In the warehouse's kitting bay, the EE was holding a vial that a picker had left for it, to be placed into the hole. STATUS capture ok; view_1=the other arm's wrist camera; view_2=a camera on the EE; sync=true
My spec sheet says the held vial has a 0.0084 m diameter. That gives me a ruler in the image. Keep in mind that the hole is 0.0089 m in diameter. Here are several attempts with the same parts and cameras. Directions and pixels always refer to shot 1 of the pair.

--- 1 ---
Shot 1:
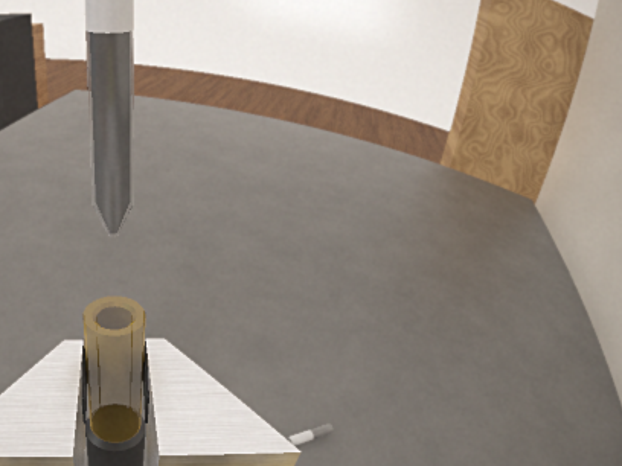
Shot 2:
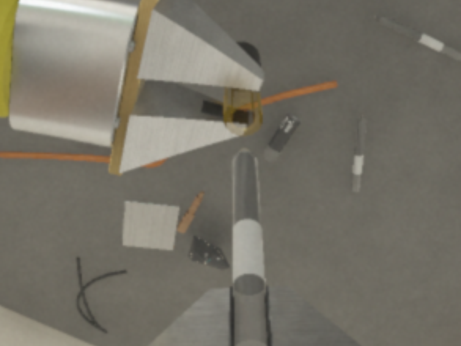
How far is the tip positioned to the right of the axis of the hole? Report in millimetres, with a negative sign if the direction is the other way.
0
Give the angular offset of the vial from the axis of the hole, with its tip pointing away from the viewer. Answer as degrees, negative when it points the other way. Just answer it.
0
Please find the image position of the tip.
x=113, y=234

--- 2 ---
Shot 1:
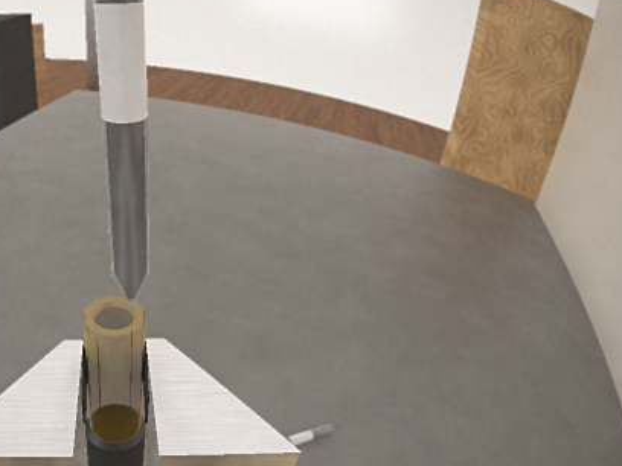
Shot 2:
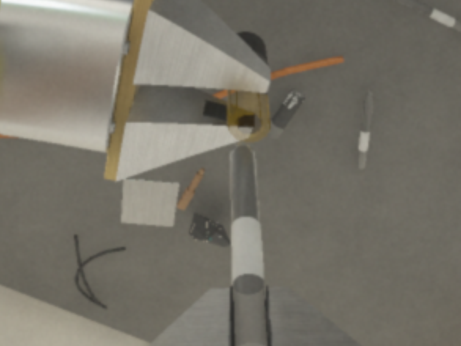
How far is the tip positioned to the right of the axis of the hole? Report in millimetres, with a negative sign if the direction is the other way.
4
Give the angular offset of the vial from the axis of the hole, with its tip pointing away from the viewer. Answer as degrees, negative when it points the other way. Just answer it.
0
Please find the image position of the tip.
x=131, y=299

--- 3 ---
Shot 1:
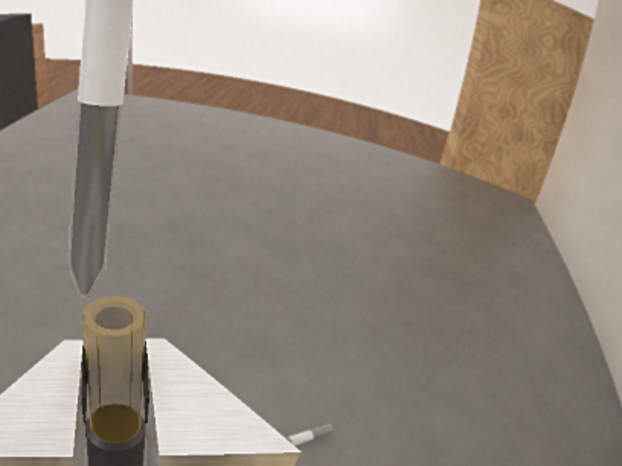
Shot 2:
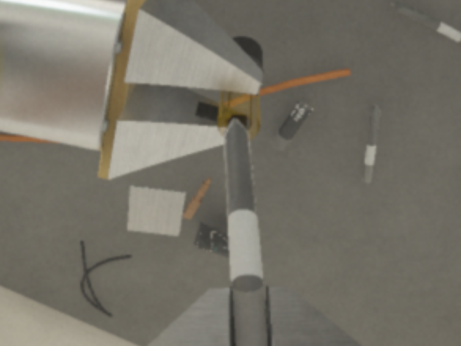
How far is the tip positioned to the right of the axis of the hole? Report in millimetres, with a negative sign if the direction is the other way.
-7
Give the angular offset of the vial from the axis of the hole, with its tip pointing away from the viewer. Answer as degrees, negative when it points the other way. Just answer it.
-6
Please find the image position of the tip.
x=84, y=295

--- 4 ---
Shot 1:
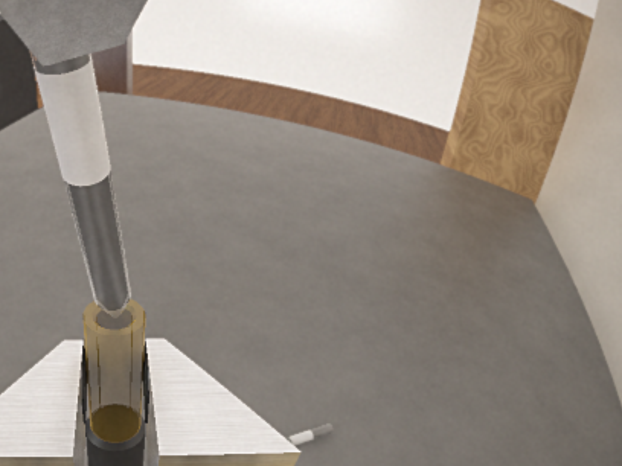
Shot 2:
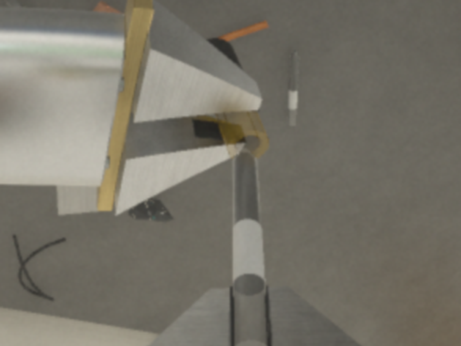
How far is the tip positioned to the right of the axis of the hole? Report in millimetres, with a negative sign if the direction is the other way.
0
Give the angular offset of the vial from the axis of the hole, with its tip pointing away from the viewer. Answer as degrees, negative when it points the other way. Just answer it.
15
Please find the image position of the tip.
x=116, y=314

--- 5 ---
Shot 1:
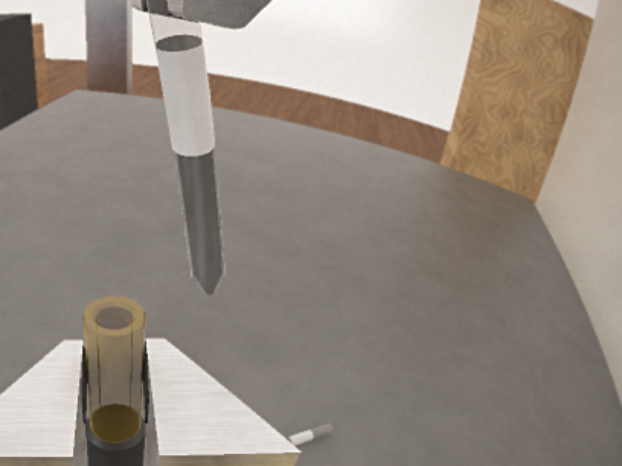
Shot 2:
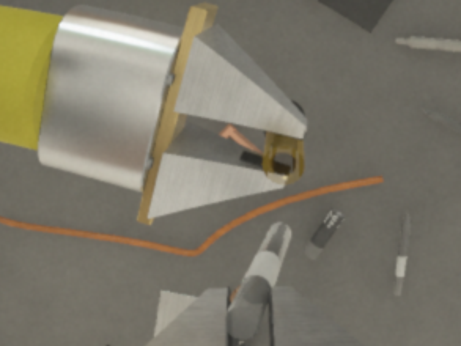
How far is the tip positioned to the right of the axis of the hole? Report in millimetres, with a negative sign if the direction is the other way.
23
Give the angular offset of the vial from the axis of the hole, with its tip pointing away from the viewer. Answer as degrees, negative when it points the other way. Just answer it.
10
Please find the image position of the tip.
x=209, y=294

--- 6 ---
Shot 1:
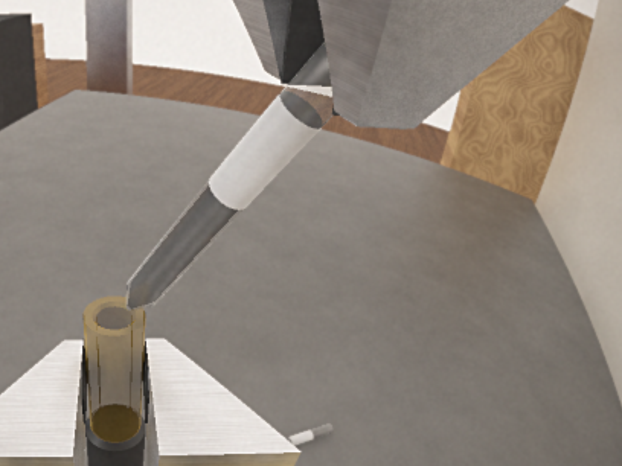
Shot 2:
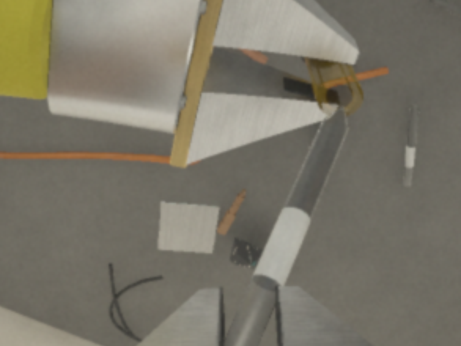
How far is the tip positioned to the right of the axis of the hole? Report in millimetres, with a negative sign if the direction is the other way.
4
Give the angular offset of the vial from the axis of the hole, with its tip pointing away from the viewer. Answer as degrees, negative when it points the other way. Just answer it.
19
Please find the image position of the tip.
x=129, y=307
